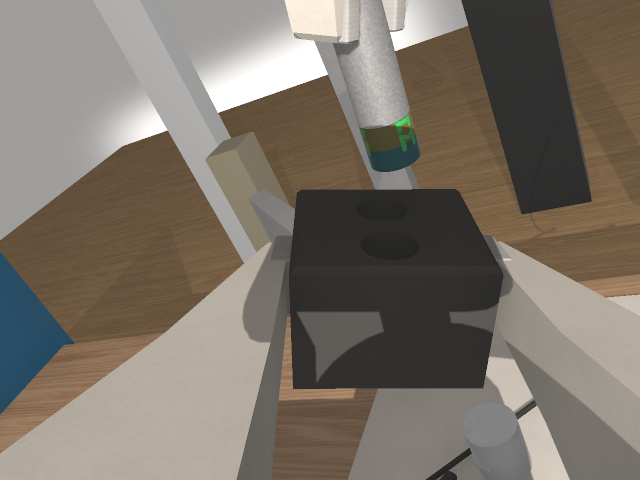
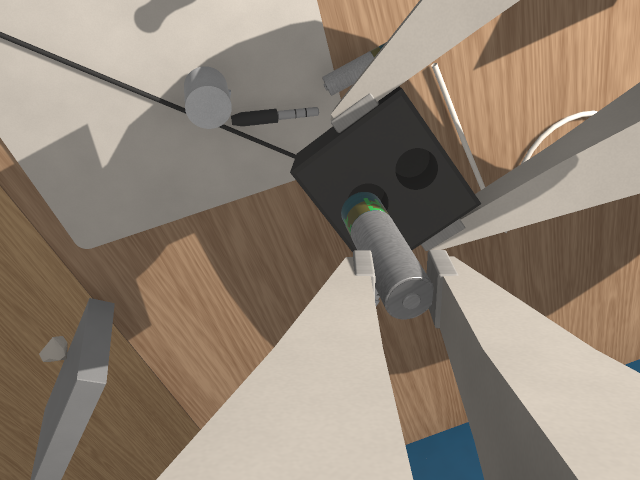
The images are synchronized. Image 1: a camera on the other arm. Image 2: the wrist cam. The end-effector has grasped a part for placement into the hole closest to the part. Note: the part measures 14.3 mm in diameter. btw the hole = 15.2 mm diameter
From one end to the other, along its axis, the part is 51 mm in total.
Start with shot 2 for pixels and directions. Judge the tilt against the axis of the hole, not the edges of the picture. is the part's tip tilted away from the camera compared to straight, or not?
no
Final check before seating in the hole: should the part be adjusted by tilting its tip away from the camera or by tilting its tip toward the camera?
It should be adjusted by tilting its tip 15° away from the camera.
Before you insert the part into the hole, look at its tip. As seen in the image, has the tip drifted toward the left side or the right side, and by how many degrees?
The left side, 11 degrees
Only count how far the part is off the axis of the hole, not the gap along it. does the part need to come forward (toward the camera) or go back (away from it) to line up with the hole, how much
back, 2.4 mm
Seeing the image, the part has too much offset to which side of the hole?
The left
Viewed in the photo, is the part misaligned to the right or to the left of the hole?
Left
